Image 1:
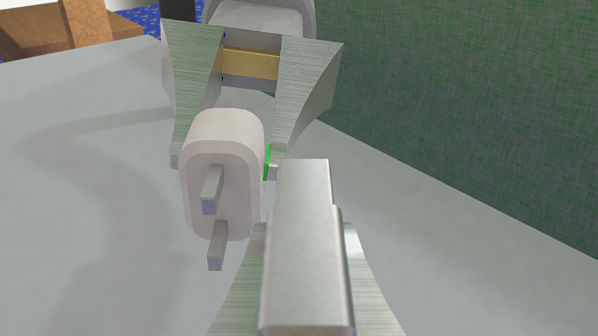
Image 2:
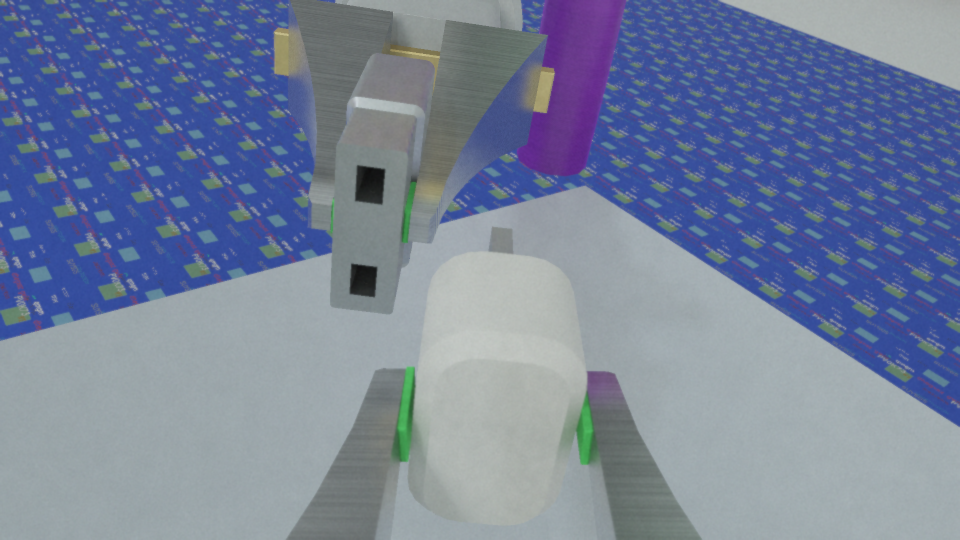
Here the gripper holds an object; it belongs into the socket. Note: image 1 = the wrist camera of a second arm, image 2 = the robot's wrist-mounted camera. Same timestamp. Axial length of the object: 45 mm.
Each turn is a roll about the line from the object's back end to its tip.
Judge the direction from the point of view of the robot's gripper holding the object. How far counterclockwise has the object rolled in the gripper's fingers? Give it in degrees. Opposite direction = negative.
-6
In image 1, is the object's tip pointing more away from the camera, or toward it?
toward
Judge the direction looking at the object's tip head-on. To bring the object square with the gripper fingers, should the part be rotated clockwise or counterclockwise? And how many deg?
clockwise, 6°
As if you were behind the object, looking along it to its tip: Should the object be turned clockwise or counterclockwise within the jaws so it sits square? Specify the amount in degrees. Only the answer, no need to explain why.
counterclockwise, 6°
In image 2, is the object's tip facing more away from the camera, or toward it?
away
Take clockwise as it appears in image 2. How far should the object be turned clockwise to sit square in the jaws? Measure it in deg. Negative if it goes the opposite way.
-6
